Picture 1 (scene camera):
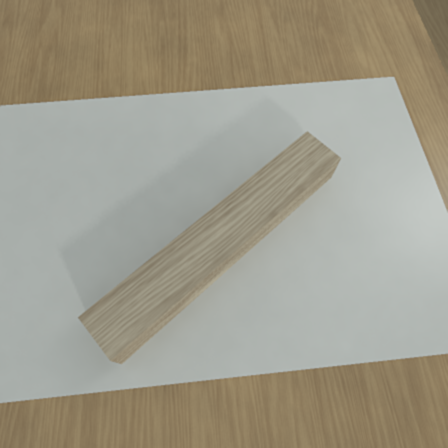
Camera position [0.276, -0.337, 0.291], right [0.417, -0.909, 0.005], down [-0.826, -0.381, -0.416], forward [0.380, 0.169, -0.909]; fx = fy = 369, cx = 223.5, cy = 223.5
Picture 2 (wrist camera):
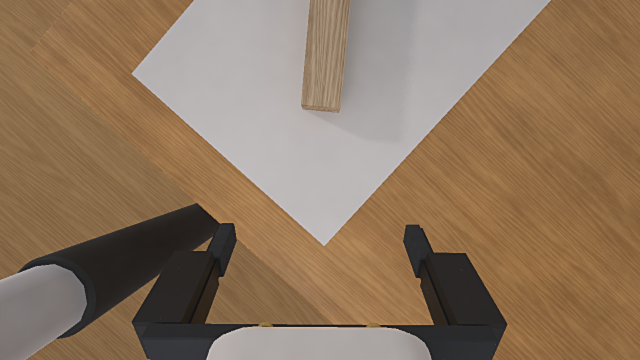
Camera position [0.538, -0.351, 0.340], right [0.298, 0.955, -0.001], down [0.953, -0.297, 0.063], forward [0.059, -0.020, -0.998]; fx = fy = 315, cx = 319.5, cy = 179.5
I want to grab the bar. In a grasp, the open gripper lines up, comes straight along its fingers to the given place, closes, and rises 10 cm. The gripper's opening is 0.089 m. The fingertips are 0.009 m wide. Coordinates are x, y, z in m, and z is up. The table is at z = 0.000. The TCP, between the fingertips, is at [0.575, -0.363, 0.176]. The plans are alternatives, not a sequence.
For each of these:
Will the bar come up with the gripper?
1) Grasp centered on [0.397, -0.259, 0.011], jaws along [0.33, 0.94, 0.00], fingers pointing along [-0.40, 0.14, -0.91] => No
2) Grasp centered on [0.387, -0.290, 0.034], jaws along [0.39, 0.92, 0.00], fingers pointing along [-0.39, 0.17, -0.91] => No
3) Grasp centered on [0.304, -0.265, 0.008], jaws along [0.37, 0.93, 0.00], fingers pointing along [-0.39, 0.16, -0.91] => Yes
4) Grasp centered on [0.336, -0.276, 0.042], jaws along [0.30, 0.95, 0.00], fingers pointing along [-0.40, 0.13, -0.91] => No
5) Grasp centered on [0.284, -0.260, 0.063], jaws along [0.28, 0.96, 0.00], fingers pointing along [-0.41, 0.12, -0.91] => No
